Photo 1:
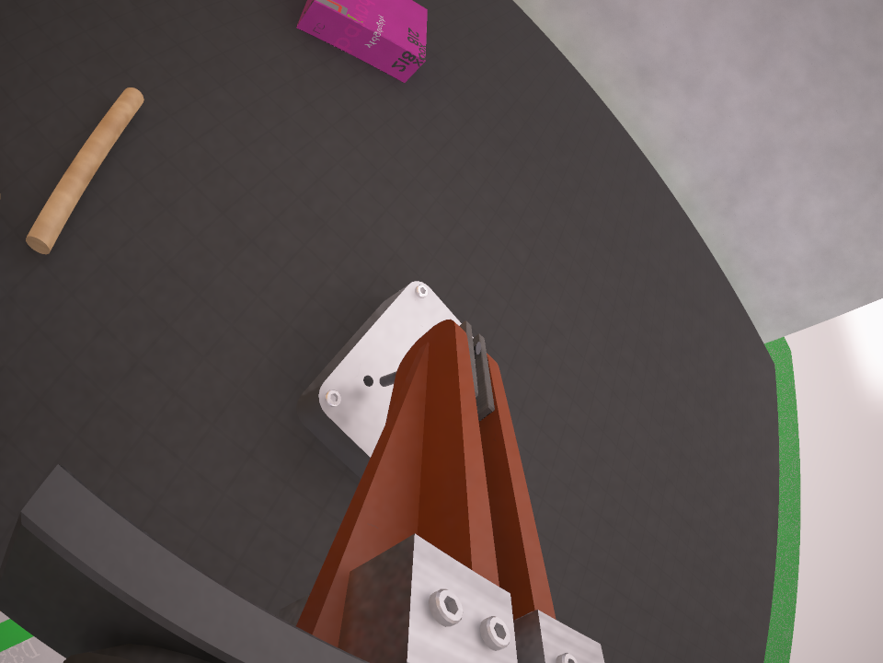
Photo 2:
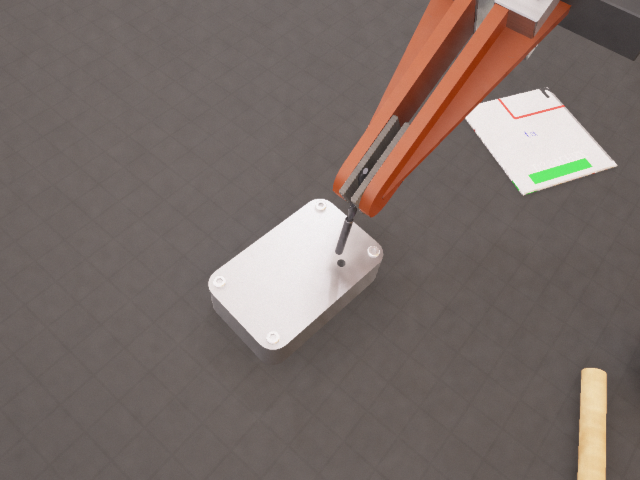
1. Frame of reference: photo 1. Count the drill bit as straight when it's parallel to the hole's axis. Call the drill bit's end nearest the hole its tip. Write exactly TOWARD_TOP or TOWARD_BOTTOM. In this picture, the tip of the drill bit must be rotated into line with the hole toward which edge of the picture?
TOWARD_BOTTOM
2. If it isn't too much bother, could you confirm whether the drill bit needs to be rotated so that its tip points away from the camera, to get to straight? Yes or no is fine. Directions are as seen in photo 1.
No
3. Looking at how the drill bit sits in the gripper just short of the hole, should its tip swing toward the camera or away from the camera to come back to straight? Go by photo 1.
Its tip should swing 6° toward the camera.
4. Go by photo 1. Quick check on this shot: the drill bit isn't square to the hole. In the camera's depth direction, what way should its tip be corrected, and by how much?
Toward the camera, 6°
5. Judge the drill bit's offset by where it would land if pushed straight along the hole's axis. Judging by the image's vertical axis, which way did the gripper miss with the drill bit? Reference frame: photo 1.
Down
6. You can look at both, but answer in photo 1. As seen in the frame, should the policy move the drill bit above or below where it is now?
Above
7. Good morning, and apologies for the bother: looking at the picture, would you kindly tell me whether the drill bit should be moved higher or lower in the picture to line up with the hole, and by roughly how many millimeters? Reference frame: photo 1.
Higher, by 2.4 mm
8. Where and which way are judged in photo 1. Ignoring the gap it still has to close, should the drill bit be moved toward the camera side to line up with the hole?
Yes
